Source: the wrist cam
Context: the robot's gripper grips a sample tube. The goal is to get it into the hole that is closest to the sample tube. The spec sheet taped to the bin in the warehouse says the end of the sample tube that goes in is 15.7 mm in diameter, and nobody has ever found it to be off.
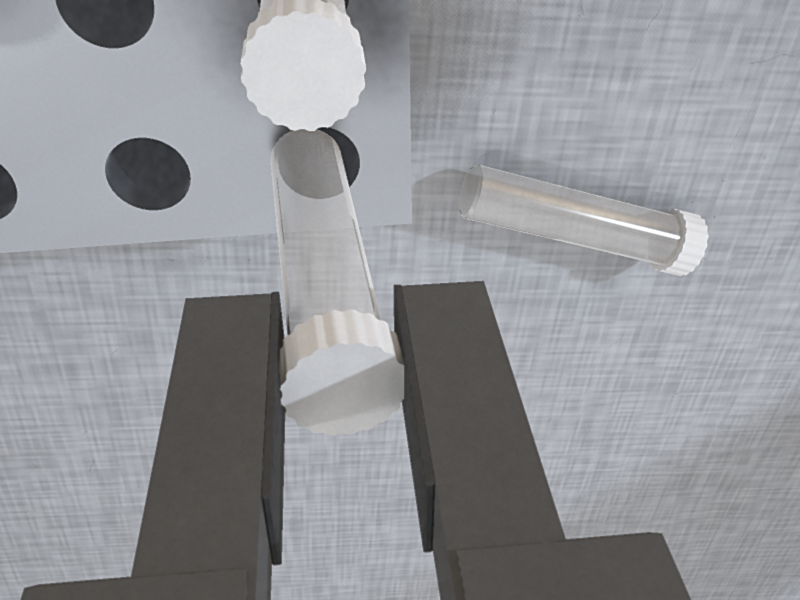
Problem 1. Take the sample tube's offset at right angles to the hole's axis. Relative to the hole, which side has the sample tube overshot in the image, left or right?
Left
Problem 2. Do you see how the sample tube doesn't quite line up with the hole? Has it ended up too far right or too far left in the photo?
It's ended up too far left.
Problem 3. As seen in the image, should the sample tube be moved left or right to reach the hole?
Right
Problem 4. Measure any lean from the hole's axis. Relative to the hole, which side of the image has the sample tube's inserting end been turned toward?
Left
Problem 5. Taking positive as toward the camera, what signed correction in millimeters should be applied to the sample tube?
-3 mm
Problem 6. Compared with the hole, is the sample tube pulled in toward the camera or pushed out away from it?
Pulled in
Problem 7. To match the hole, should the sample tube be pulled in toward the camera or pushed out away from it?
Pushed out
